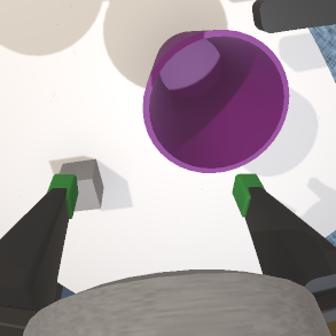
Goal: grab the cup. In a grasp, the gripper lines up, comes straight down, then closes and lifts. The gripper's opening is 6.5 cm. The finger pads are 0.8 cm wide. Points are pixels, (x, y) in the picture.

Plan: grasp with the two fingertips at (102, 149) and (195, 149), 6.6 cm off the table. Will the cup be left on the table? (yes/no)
yes
